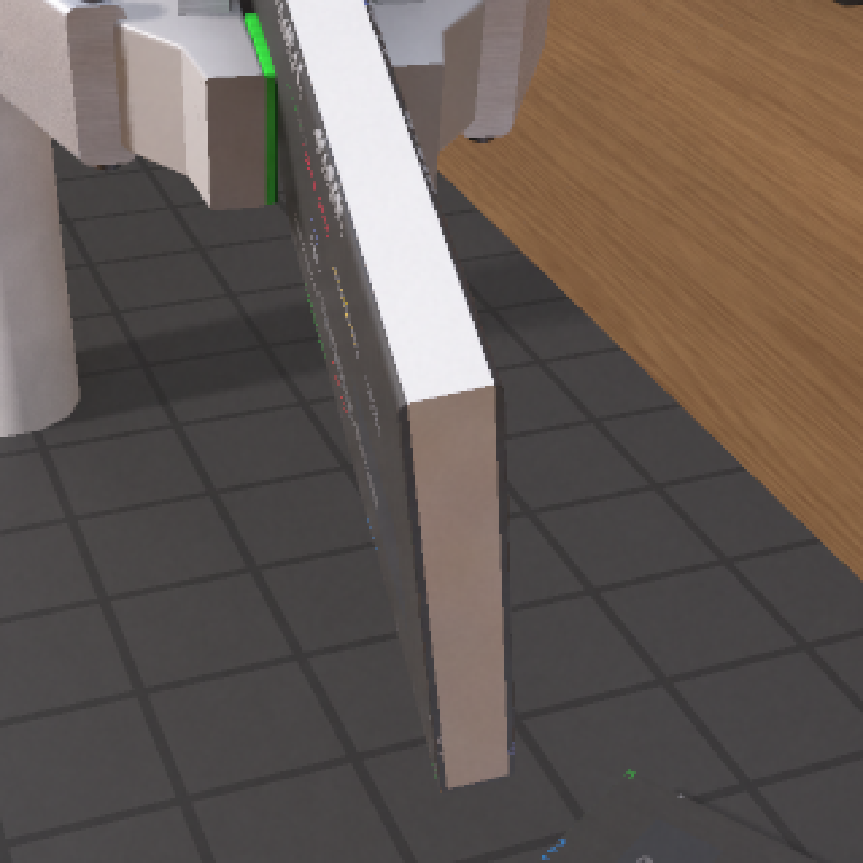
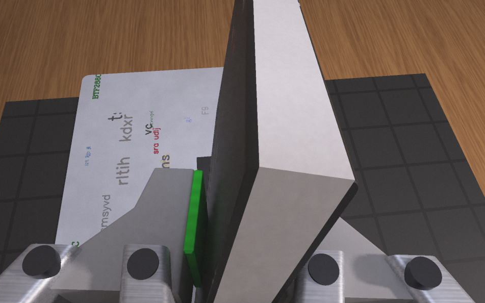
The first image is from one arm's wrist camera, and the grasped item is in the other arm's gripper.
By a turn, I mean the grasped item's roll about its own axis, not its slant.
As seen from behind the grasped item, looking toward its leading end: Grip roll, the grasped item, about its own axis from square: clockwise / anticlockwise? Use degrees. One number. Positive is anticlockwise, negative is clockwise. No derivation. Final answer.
-9
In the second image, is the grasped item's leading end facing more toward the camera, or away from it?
away
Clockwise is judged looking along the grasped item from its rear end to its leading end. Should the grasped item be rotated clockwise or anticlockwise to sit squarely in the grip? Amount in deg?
9° anticlockwise
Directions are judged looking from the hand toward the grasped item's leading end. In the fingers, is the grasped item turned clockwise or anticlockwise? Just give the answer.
clockwise
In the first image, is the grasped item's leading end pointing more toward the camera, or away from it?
toward
